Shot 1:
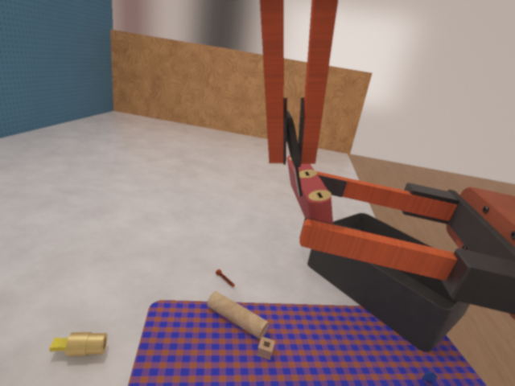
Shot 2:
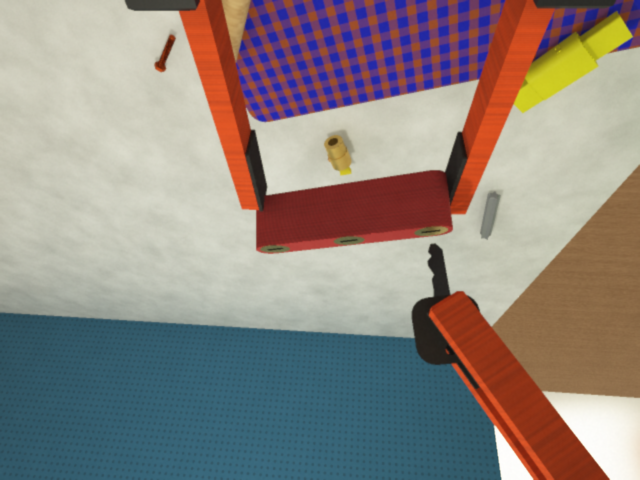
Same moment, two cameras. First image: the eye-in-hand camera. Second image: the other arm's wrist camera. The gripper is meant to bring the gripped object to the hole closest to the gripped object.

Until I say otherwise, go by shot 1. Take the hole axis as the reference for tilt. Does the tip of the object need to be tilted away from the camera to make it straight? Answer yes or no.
no
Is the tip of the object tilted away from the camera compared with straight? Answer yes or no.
yes
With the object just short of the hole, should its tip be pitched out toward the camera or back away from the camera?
Out toward the camera
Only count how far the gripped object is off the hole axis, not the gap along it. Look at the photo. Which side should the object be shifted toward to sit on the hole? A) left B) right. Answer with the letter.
B
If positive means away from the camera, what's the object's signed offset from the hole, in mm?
-2 mm
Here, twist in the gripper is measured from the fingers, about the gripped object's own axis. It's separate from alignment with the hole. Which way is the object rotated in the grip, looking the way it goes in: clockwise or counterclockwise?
counterclockwise
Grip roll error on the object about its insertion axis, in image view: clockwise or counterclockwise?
counterclockwise
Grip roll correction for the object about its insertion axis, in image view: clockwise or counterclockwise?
clockwise
